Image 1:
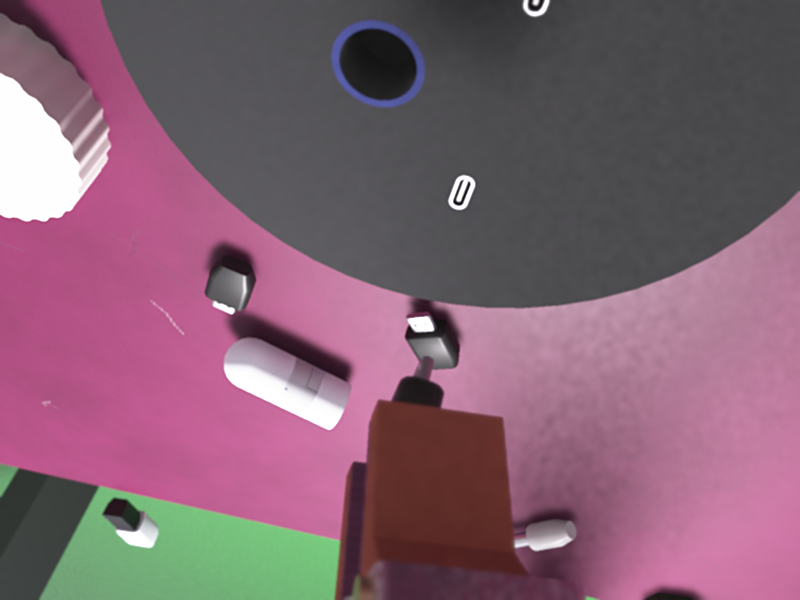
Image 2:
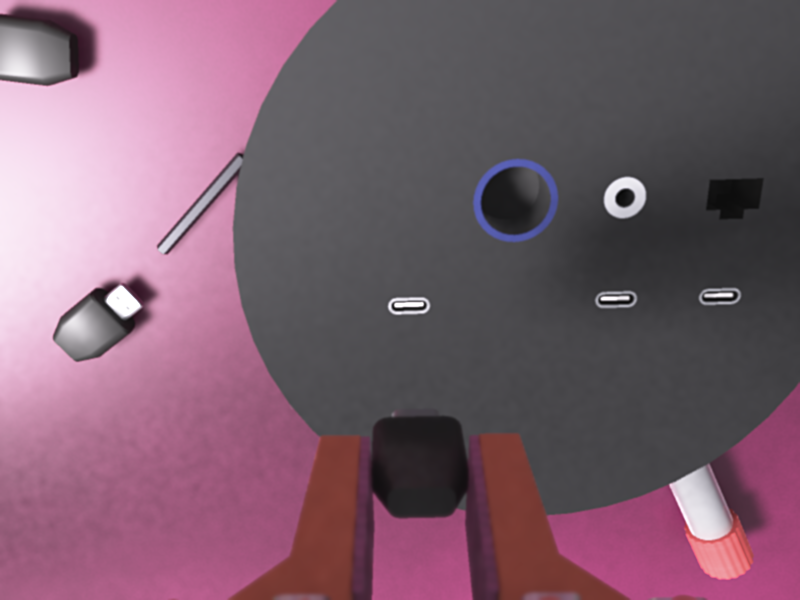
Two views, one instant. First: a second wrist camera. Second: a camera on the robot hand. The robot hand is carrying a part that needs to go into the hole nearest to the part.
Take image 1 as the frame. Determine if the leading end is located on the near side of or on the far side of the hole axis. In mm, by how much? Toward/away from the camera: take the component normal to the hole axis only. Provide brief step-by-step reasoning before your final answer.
Image 1: leading end at (423, 367), hole at (461, 192)
Image 2: leading end at (415, 414), hole at (409, 305)
Let g be the gap along the axis, d the offset away from image 1's camera, and s the offset to the right in image 1
s ≈ 1.3 mm
In image 1 it looks 32.2 mm out along the axis: 0.66 g + 0.75 d = 32.2
In image 2 it looks -0.1 mm across the axis (right is positive): -1.0 d + 0.05 s = -0.1
Solving: g = 48.6 mm, d = 0.2 mm
Answer: 0.2 mm to the far side
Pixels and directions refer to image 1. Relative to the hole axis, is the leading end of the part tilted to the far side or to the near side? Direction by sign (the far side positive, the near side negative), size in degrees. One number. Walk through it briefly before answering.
Leading end at (423, 367)
10 mm back along its center line: (412, 413)
If it were straight, that would be at (412, 413)
The difference has a component of 0.0 px to the near side
At about 2.99 px/mm, that's 0.0 / 2.99 = 0.0 mm
Its tail end leans asin(0.0 / 10) = 0° that way
Answer: 0
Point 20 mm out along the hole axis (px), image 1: (445, 255)
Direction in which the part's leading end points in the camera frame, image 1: [0.23, -0.74, 0.63]
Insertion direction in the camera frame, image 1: [0.23, -0.74, 0.63]
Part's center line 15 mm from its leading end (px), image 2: (419, 462)
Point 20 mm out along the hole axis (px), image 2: (411, 340)
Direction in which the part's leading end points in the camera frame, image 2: [0.00, -0.37, 0.93]
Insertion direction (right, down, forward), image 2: [0.00, -0.37, 0.93]
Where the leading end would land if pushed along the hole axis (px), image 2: (408, 311)
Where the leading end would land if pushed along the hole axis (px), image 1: (467, 194)
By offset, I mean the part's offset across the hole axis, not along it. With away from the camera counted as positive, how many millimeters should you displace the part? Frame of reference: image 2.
-1.4 mm
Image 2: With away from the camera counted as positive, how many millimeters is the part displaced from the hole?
1.4 mm
